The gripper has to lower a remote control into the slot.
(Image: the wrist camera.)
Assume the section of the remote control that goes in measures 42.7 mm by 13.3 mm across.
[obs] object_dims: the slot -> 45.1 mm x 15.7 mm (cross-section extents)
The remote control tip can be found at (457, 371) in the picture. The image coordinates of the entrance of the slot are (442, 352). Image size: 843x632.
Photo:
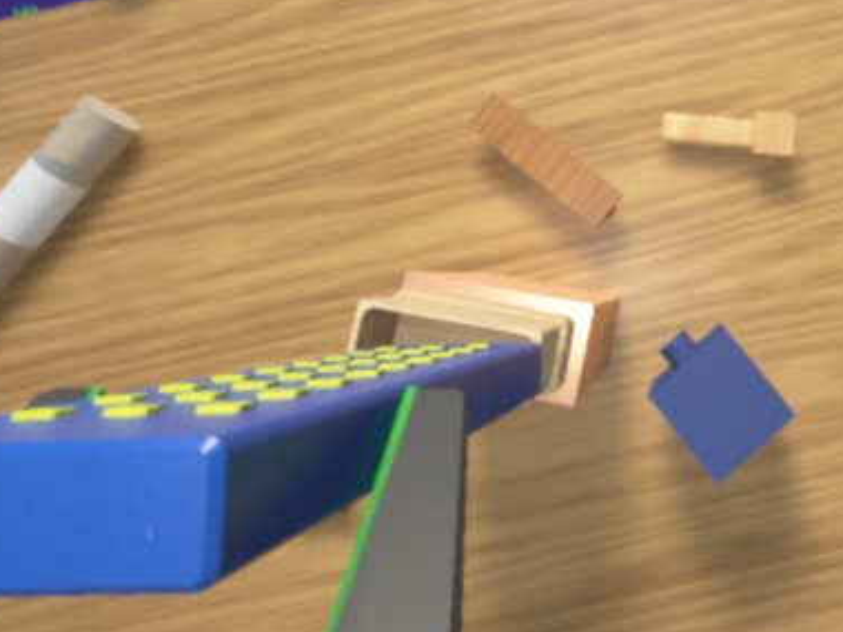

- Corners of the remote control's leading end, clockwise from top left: (378, 351), (538, 345), (538, 392), (377, 397)
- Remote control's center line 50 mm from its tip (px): (371, 398)
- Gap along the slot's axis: 1.0 mm
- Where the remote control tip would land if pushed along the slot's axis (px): (458, 371)
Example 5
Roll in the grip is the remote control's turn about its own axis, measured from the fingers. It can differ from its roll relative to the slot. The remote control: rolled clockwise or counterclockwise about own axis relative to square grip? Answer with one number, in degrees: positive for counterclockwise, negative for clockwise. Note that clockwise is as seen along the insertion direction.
+2
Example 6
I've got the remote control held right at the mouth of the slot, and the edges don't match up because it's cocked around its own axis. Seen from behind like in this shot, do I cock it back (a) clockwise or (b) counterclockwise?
a
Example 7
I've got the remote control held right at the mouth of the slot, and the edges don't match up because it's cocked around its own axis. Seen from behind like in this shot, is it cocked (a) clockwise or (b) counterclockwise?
b
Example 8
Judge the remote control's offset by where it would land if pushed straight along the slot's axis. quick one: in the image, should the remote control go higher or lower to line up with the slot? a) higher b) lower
a
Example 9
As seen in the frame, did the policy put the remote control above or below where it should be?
Below
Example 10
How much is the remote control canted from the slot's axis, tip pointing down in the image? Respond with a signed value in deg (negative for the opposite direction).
+1
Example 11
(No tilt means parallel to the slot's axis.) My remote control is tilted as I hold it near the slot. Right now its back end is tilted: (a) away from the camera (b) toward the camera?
a
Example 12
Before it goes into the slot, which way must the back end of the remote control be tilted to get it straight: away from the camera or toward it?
The back end must be tilted 2° toward the camera.
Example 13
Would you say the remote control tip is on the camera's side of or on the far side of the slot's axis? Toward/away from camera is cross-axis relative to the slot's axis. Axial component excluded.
Camera's side
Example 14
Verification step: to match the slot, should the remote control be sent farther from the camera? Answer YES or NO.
YES
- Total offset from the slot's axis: 6.2 mm
